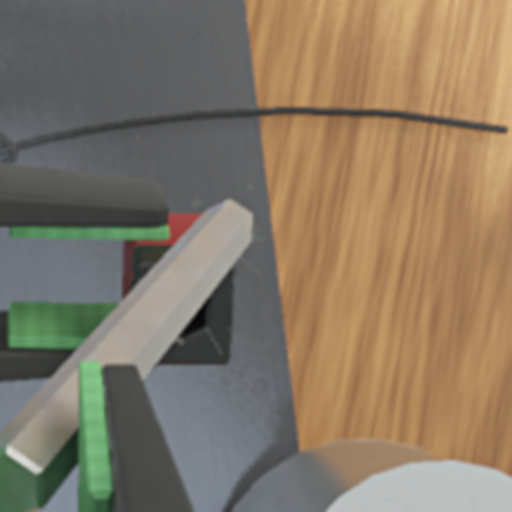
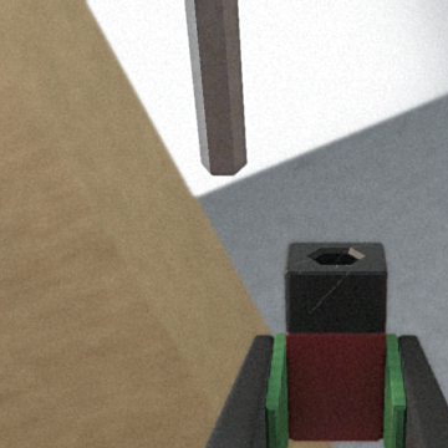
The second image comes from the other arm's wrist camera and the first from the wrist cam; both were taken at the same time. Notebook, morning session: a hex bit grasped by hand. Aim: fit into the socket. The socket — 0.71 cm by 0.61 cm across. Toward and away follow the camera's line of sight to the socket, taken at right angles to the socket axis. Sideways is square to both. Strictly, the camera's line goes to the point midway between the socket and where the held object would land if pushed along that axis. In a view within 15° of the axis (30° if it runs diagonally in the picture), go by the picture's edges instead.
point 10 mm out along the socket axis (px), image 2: (335, 187)

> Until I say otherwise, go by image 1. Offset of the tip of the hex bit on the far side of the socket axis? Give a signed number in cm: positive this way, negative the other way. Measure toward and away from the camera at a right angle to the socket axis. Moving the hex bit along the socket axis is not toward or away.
-1.30

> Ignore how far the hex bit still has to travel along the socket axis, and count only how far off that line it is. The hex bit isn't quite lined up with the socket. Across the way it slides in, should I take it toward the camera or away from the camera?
away
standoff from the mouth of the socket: 1.20 cm
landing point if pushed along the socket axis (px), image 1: (218, 201)
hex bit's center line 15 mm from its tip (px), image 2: (216, 67)
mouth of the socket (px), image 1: (184, 315)

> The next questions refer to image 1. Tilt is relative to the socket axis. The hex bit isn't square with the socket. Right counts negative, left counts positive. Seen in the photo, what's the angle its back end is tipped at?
19°
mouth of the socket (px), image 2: (335, 255)
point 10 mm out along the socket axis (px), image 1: (191, 339)
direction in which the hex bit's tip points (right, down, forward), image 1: [0.33, -0.36, 0.87]
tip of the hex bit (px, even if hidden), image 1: (229, 224)
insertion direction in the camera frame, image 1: [0.00, -0.37, 0.93]
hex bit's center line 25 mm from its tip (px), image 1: (179, 283)
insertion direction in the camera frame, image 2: [0.00, 0.89, 0.45]
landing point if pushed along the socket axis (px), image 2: (229, 247)
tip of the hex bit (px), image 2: (224, 166)

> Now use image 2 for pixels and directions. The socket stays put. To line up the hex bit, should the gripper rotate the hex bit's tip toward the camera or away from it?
Rotate the tip 20° toward the camera.

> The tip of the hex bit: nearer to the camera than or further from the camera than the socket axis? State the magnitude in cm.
0.47 cm further
